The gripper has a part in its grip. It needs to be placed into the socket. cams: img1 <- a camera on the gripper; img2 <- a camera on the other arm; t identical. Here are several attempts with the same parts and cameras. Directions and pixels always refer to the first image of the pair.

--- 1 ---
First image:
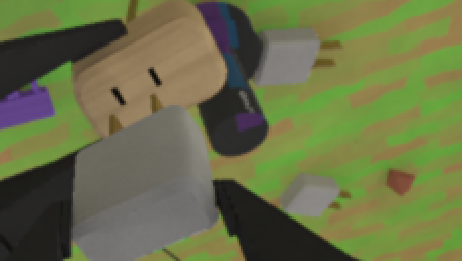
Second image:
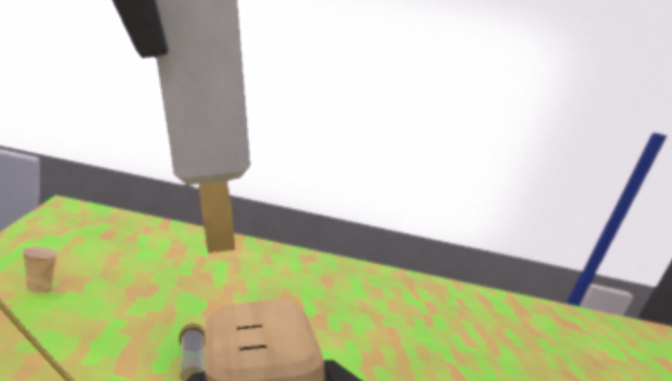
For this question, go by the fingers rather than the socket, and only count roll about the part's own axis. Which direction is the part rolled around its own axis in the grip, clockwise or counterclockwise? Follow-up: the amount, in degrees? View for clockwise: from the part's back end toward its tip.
23° counterclockwise
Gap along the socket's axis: 25.2 mm

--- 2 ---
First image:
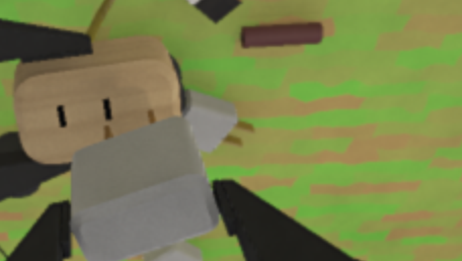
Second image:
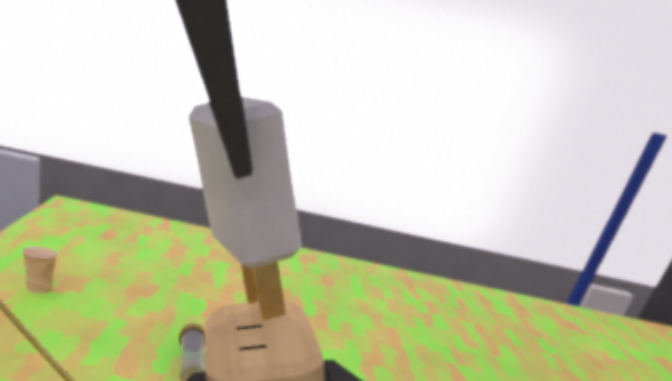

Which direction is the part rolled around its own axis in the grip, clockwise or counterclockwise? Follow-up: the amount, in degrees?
13° counterclockwise
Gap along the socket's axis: 2.3 mm
